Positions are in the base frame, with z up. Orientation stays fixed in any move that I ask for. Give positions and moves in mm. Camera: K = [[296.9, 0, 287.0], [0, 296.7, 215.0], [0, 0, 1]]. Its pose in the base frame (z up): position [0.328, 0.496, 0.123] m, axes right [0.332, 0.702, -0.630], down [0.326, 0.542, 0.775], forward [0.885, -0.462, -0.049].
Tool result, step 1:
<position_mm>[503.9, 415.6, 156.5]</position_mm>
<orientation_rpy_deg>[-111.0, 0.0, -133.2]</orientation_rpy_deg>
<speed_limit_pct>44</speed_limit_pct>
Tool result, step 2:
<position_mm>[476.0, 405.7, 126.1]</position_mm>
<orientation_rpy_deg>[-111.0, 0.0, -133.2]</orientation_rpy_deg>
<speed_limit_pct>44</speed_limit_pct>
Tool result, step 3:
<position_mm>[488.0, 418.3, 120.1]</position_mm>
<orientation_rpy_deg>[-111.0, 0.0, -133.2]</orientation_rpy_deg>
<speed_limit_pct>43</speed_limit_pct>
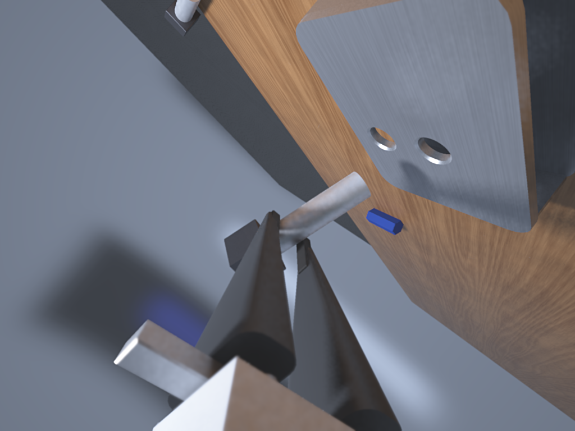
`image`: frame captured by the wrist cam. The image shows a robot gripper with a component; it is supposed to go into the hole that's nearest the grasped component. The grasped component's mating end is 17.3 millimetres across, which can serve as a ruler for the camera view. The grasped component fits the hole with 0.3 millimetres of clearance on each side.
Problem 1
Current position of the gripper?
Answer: [488.0, 418.3, 120.1]
